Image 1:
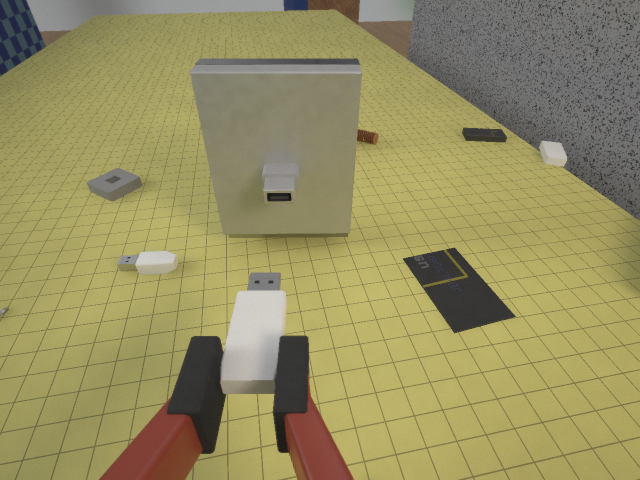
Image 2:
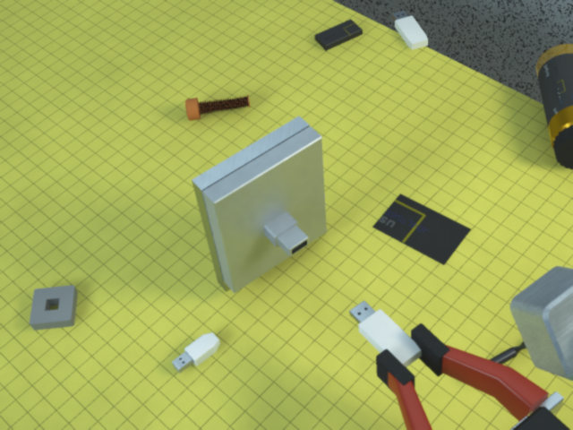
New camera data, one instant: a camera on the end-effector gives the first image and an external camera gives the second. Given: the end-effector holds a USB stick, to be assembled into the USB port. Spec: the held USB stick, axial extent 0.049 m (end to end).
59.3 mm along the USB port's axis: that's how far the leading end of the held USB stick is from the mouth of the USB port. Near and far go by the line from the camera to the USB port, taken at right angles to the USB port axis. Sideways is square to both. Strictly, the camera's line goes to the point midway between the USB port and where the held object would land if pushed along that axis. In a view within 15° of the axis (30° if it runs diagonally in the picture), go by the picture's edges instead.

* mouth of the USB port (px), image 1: (279, 197)
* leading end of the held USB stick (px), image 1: (266, 276)
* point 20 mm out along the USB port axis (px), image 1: (276, 219)
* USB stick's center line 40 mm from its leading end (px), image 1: (252, 361)
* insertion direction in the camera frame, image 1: [-0.02, -0.64, 0.77]
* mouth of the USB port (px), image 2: (299, 247)
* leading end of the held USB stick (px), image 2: (356, 307)
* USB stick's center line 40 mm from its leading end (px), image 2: (400, 350)
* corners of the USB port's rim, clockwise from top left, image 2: (291, 249), (306, 239), (307, 244), (292, 254)
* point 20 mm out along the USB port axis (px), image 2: (318, 266)
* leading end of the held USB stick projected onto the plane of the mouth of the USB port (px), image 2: (297, 247)
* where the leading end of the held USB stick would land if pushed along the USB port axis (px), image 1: (276, 195)
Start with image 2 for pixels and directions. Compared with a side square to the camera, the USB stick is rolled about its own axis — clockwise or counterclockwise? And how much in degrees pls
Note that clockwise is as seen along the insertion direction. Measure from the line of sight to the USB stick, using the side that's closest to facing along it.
clockwise, 22.0°
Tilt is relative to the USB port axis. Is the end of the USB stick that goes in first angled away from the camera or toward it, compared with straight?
away
